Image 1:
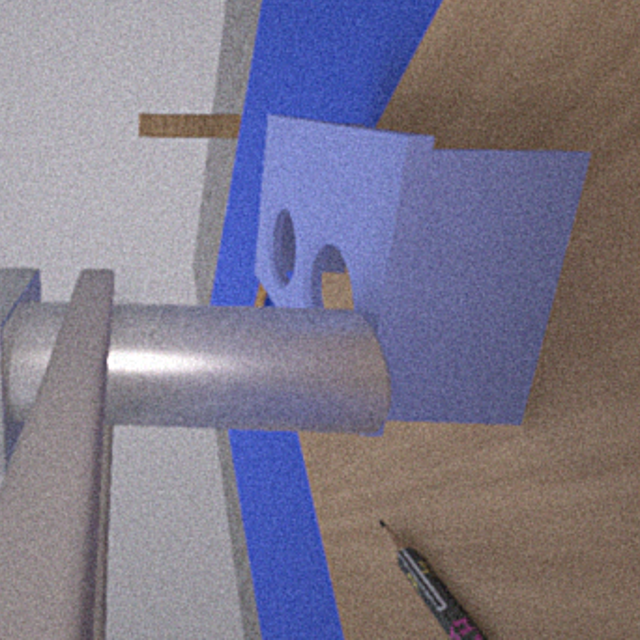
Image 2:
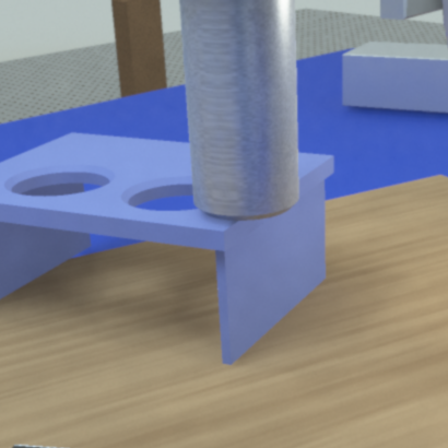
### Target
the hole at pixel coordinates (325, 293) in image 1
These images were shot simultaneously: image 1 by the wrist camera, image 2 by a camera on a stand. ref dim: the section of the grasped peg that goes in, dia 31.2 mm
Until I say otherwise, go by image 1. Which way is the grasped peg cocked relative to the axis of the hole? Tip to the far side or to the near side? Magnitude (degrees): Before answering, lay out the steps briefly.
If it were straight, the grasped peg would be seen about 64° from end-on
It's seen about 64° from end-on
Its back end leans 64 - 64 = 0°
So: 0°

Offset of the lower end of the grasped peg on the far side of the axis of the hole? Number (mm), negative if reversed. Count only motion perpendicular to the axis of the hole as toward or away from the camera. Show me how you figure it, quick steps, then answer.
Image 1: tip at [361, 368], hole at [325, 293]
Image 2: tip at [246, 205], hole at [179, 192]
Let g be the gap along the axis, d the offset away from image 1's camera, and s the offset downward in image 1
s ≈ 21.2 mm
In image 1 it looks -7.4 mm out along the axis: 0.92 g + 0.4 d - 0.03 s = -7.4
In image 2 it looks 19.6 mm across the axis (right is positive): -1.0 d - 0.01 s = 19.6
Solving: g = 1.3 mm, d = -19.8 mm
So: -19.8

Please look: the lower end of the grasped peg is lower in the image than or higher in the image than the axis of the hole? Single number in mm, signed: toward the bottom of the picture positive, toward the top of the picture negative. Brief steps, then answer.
Tip at [361, 368], hole at [325, 293]
Gap along the axis ≈ 1.2 mm
Pushed straight in, it lands at [365, 368]
Its miss has a component of 74.3 px toward the bottom of the picture
Scale that way ≈ 3.5 px/mm
Offset = 74.3 / 3.5 = 21.2 mm
So: +21.2

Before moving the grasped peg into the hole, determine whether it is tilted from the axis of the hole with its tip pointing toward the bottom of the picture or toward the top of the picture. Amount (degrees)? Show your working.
Tip at [361, 368]
50 mm back along its center line: [176, 362]
If it were straight, that would be at [176, 362]
The difference has a component of 0.0 px toward the bottom of the picture
At about 3.89 px/mm, that's 0.0 / 3.89 = 0.0 mm
Its back end leans asin(0.0 / 50) = 0° that way
So: 0°

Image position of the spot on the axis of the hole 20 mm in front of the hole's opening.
[264, 291]

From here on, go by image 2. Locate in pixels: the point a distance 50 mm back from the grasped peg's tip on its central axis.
[238, 27]

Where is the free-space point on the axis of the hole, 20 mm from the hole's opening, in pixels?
[173, 128]

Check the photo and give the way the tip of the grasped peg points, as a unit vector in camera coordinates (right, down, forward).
[0.04, 0.87, 0.49]

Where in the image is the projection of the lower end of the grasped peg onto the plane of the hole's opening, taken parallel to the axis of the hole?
[246, 209]
